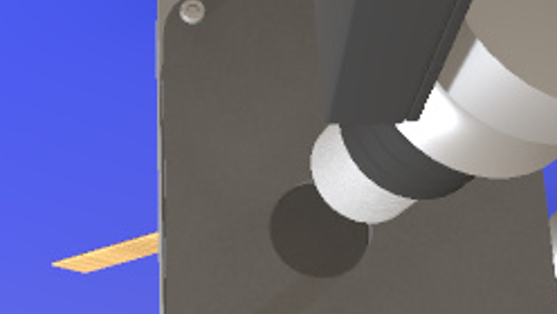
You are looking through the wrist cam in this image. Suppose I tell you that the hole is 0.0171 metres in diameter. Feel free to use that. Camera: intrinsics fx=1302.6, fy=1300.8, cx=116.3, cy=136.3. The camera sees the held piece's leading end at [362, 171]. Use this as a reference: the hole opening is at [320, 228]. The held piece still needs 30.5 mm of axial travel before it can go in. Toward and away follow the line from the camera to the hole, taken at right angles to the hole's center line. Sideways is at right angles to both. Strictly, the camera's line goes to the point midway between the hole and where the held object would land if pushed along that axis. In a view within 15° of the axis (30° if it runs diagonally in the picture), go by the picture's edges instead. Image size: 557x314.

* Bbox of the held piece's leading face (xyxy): [312, 122, 411, 221]
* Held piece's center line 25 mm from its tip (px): [431, 109]
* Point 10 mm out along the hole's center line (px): [328, 211]
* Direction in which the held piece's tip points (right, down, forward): [-0.20, 0.35, 0.91]
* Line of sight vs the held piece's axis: 29.4°
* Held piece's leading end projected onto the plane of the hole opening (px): [332, 229]

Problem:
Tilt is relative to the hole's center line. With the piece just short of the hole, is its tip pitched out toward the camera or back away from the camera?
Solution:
Out toward the camera

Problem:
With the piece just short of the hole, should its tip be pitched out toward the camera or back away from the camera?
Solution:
Back away from the camera

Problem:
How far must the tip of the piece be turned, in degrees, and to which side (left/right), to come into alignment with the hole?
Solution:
10.1 degrees, right

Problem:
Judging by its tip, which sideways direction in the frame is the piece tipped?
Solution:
Left
